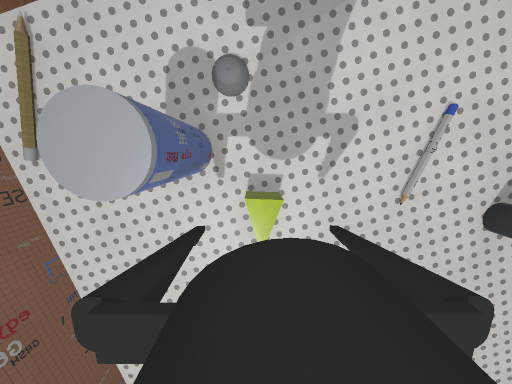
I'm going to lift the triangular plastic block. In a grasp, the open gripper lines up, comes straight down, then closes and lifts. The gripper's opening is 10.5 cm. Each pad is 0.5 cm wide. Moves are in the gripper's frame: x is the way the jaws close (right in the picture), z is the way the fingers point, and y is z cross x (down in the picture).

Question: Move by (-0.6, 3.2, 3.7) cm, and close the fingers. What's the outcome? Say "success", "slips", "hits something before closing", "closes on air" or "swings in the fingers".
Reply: success

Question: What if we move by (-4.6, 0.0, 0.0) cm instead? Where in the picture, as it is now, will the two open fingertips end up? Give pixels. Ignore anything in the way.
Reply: (150, 228) and (275, 227)

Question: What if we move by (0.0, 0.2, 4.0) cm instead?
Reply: (214, 216) and (315, 215)

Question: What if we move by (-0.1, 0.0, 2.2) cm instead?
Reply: (209, 219) and (319, 219)

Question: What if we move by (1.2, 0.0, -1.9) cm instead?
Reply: (214, 237) and (354, 237)
